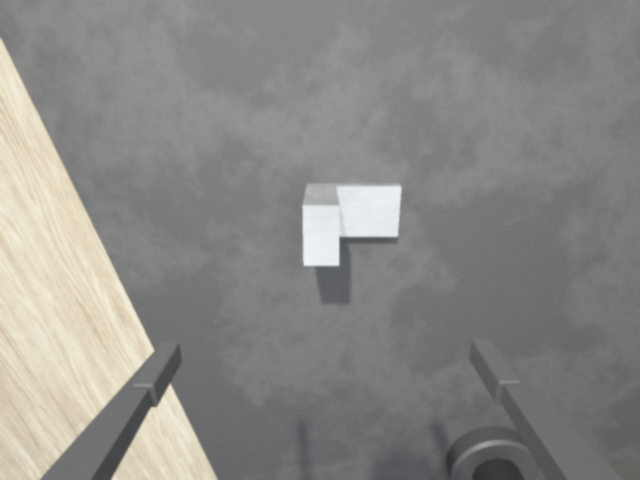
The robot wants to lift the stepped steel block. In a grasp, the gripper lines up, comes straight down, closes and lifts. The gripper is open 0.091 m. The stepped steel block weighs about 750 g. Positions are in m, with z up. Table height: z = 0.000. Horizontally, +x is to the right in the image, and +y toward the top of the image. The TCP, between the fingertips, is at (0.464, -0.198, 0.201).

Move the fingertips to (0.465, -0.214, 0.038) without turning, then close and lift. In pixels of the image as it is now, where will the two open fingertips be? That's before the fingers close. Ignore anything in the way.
(262, 233) and (385, 232)

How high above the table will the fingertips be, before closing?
0.038 m

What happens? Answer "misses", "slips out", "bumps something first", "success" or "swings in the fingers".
success

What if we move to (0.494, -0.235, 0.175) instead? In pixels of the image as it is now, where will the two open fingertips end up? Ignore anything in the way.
(286, 387) and (505, 385)

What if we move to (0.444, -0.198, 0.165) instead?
(163, 297) and (387, 294)

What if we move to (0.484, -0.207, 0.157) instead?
(265, 307) and (474, 304)

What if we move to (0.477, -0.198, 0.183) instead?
(235, 321) and (487, 318)
